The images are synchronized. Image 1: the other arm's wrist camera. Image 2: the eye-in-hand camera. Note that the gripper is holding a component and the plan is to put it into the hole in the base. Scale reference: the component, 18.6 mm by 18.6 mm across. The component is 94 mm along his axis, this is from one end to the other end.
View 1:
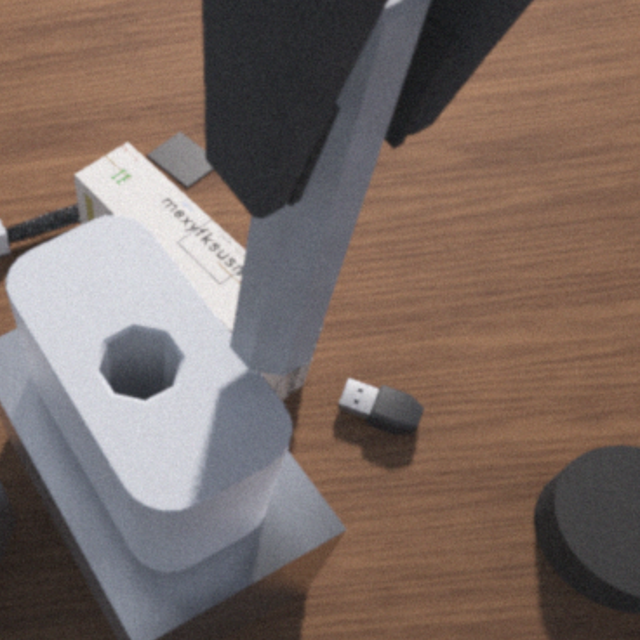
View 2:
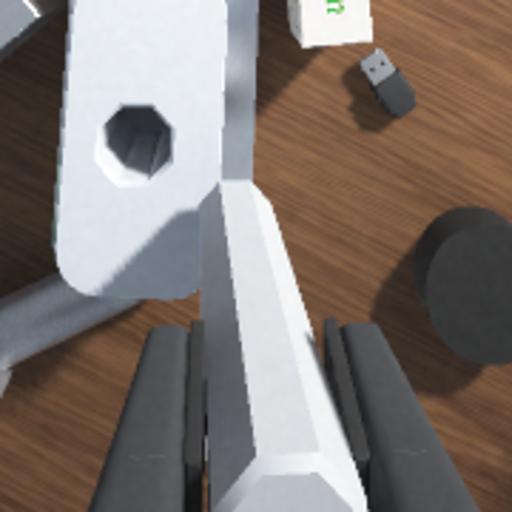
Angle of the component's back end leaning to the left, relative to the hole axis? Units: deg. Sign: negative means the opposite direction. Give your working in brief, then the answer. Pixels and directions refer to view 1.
Leading end at (270, 343)
50 mm back along its center line: (307, 195)
If it were straight, that would be at (302, 205)
The difference has a component of 4.9 px to the right
At about 5.65 px/mm, that's 4.9 / 5.65 = 0.9 mm
Its back end leans asin(0.9 / 50) = 1° that way, so its leading end points to the left
Answer: -1
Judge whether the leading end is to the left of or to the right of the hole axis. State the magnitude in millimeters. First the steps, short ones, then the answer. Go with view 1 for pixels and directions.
Leading end at (270, 343), hole at (139, 362)
Gap along the axis ≈ 6.7 mm
Pushed straight in, it lands at (267, 356)
Its miss has a component of 127.3 px to the right
Scale that way ≈ 4.13 px/mm
Offset = 127.3 / 4.13 = 30.8 mm
Answer: right, 30.8 mm
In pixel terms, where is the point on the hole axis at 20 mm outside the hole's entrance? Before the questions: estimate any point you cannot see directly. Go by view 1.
(137, 319)
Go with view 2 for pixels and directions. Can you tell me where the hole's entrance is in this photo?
(135, 144)
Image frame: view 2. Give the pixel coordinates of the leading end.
(234, 217)
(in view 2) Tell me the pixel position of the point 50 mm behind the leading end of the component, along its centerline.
(253, 330)
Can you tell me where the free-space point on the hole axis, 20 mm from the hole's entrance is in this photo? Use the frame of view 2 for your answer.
(124, 172)
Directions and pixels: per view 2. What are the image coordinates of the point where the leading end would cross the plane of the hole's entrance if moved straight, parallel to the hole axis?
(233, 206)
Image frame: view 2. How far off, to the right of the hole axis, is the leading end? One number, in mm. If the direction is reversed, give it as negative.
+28.7
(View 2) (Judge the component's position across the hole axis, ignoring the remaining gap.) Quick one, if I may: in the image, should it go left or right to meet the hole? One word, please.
left
